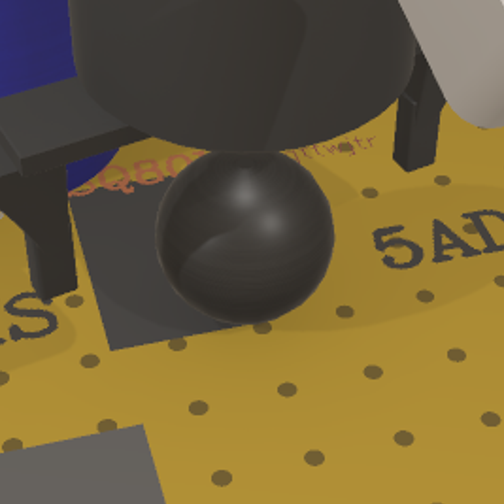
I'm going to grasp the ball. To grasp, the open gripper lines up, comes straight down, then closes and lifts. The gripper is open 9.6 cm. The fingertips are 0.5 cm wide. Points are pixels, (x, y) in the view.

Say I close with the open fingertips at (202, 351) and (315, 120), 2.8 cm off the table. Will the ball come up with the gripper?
Yes.
